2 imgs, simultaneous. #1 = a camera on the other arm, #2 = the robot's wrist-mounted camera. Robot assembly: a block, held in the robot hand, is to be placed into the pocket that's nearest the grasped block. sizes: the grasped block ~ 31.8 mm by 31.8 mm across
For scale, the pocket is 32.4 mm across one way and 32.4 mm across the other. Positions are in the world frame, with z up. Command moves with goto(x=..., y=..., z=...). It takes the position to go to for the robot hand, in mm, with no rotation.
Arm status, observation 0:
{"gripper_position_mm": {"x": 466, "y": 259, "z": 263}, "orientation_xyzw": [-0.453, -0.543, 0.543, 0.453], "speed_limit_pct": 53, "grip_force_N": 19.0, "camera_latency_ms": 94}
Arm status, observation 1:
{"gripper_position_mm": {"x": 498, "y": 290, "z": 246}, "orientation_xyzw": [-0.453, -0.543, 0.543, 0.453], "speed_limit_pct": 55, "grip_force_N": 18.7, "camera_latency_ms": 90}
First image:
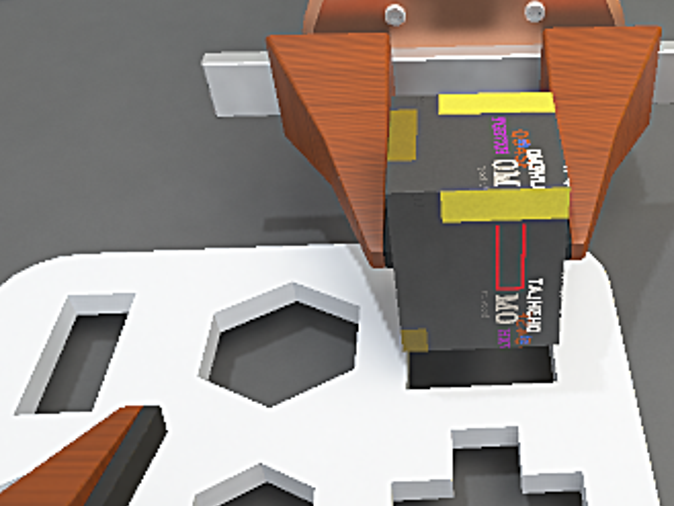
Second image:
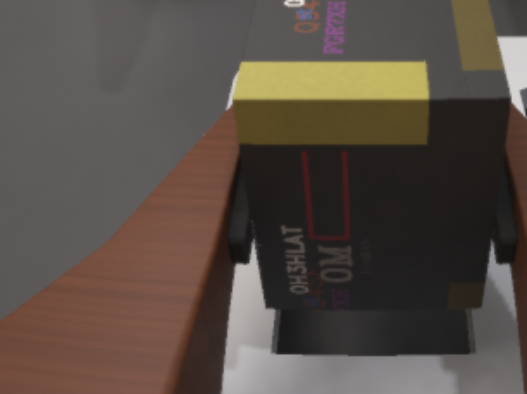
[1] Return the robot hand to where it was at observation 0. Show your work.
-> Now at {"x": 498, "y": 290, "z": 246}
Move by {"x": -32, "y": -31, "z": 17}
x: 498 - 32 = 466
y: 290 - 31 = 259
z: 246 + 17 = 263
Answer: goto(x=466, y=259, z=263)

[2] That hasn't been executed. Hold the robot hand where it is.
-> goto(x=498, y=290, z=246)
